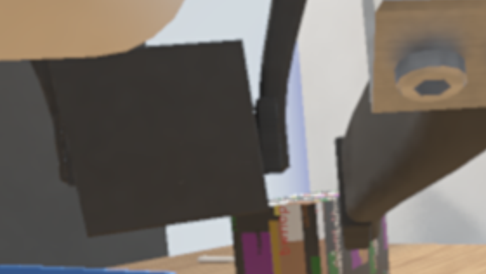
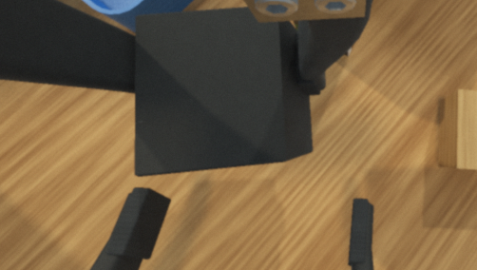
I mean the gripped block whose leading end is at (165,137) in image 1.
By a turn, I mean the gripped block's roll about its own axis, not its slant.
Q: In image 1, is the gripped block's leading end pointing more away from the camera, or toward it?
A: toward
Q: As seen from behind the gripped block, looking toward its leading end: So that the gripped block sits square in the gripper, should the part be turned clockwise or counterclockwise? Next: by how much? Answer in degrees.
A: 4 degrees counterclockwise
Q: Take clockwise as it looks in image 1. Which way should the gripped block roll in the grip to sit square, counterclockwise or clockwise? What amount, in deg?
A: 4 degrees clockwise
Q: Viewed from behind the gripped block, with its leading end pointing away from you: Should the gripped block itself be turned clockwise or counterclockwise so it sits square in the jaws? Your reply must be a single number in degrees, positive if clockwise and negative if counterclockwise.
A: -4
